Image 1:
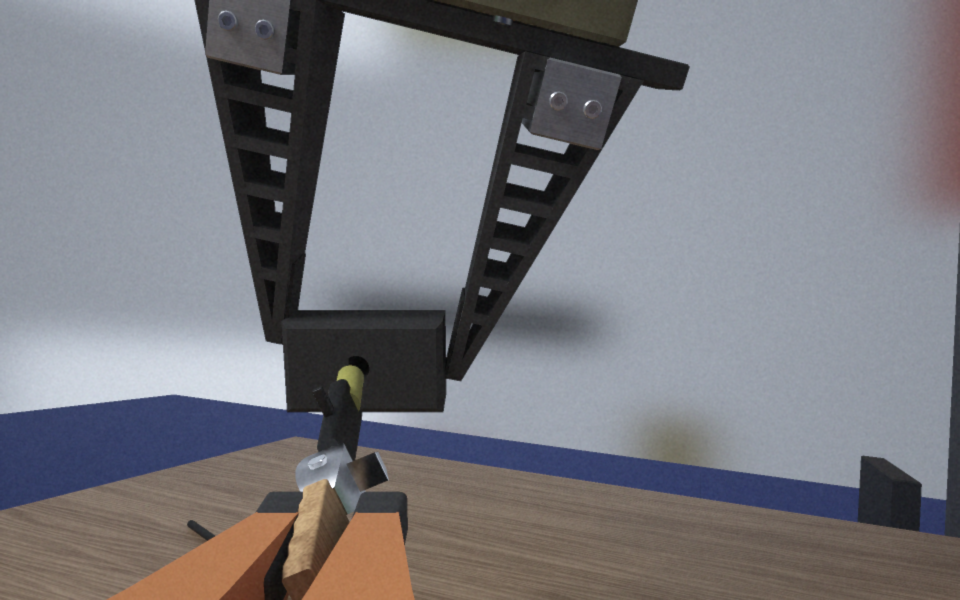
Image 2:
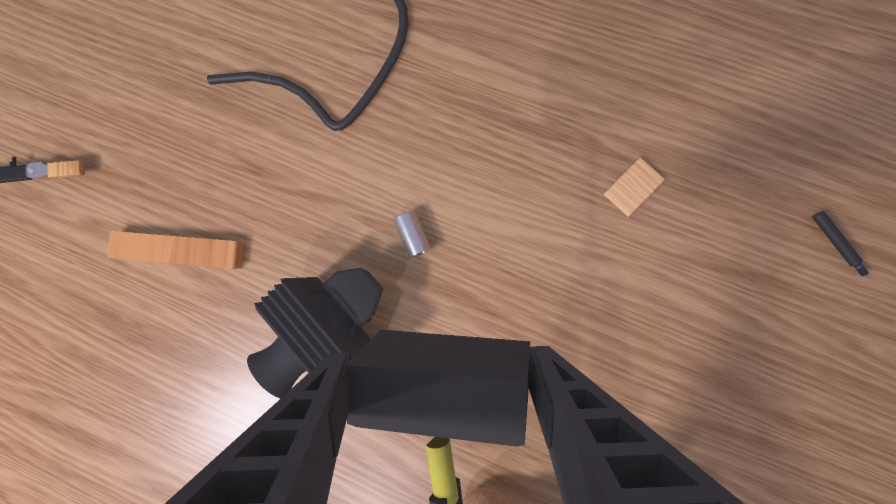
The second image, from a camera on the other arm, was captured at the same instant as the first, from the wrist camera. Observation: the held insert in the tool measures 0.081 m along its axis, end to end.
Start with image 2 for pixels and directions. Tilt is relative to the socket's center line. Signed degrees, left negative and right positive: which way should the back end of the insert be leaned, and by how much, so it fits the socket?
-8°
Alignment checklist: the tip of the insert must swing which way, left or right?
right
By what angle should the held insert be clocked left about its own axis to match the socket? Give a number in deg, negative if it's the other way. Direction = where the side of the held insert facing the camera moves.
-21
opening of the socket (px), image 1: [356, 368]
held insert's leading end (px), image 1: [350, 377]
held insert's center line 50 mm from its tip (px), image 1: [331, 478]
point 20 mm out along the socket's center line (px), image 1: [340, 393]
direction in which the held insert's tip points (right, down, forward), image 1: [-0.13, -0.24, 0.96]
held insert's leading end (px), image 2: [437, 441]
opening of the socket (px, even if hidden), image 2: [437, 413]
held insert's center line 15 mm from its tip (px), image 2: [444, 489]
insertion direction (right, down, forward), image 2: [0.01, -0.98, -0.18]
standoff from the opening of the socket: 8 mm
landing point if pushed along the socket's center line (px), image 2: [437, 413]
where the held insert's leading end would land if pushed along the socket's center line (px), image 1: [356, 368]
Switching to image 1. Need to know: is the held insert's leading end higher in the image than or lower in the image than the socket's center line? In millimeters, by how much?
0 mm
